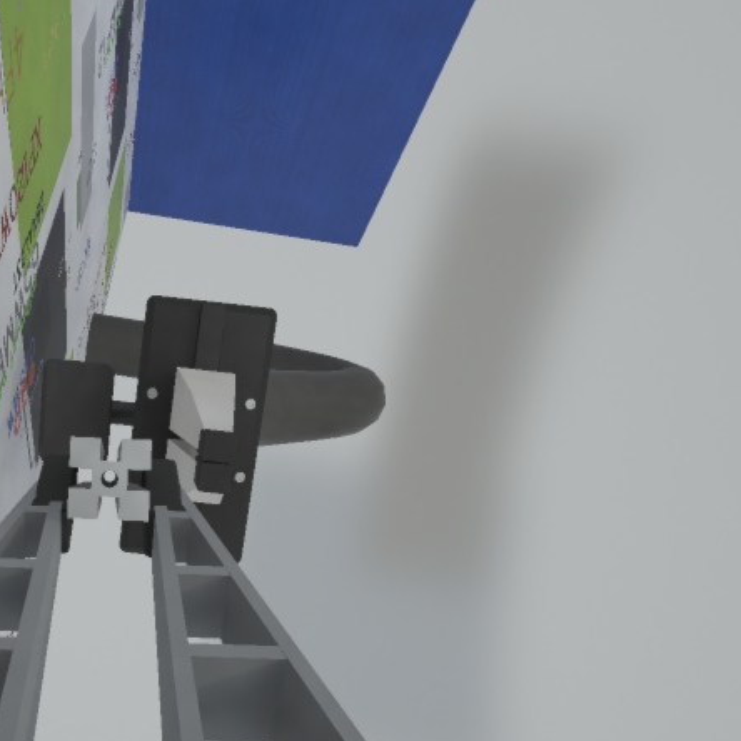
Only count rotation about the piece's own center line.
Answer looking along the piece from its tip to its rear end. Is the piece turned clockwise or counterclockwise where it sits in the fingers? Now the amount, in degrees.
0°
